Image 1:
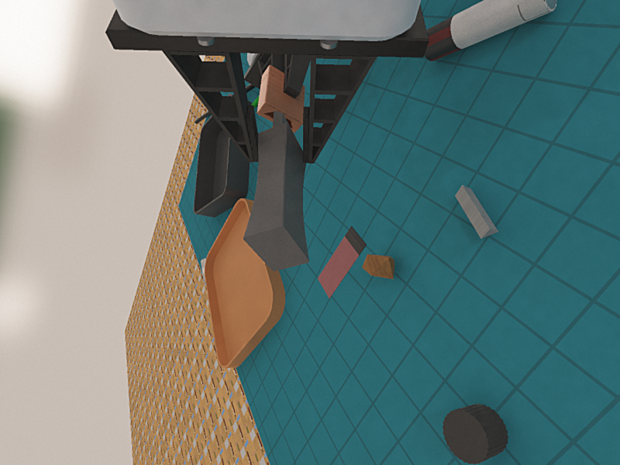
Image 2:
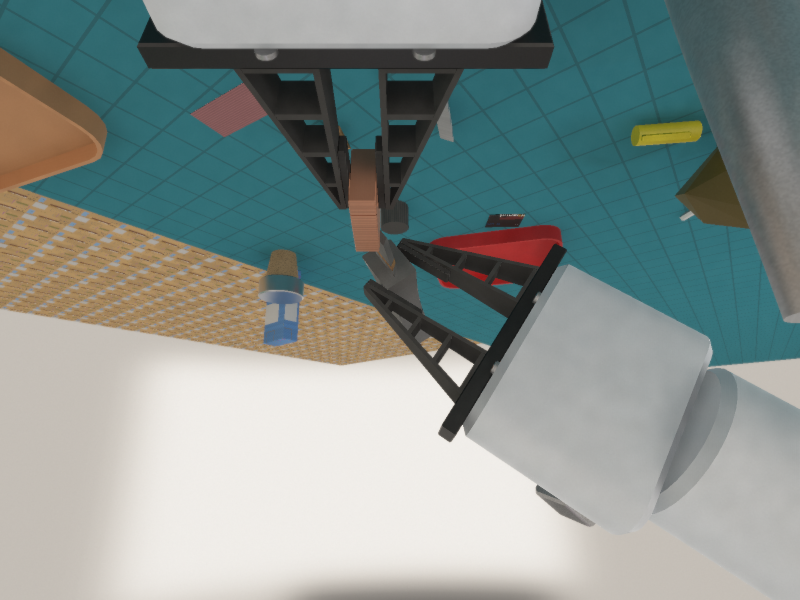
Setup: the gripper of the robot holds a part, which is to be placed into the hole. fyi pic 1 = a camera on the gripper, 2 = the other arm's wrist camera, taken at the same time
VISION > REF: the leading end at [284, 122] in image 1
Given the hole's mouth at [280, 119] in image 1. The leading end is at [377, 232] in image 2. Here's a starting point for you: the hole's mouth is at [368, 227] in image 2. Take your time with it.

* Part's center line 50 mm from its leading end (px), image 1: [280, 193]
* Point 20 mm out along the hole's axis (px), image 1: [277, 149]
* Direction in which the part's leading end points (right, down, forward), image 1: [-0.02, -0.77, 0.64]
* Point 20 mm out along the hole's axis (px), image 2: [371, 256]
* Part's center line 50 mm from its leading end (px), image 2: [401, 299]
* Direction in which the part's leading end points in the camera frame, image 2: [-0.19, -0.52, -0.83]
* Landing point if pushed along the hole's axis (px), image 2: [376, 225]
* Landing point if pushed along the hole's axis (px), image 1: [284, 116]
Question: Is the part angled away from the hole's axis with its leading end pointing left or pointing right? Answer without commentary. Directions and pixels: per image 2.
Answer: Left
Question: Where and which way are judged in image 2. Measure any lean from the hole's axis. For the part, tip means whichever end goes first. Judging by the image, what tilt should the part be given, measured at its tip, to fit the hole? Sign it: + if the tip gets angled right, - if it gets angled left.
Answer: 10°
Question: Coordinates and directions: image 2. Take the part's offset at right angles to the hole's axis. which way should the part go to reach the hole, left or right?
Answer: left
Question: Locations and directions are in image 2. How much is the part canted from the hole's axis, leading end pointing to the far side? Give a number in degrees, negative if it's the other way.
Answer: +6
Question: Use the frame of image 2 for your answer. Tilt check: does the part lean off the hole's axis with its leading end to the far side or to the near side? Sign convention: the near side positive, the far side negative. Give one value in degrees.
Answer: -6
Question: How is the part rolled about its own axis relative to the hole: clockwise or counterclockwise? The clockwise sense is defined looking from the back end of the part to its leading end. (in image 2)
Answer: Clockwise
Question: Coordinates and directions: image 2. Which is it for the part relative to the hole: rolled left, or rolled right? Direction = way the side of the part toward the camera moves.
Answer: Right
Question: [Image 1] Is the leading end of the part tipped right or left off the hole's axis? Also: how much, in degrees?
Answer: Left, 1°
